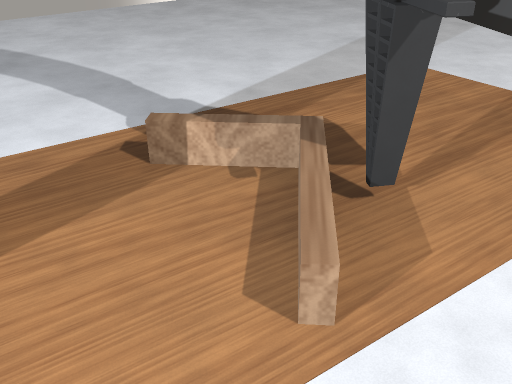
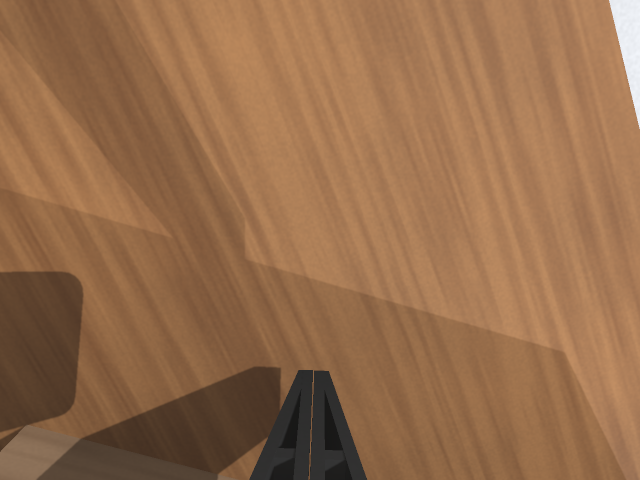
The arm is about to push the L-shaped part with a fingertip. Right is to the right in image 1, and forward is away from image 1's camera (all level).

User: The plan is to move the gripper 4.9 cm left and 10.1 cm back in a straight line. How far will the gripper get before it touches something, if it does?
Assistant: About 6.1 cm
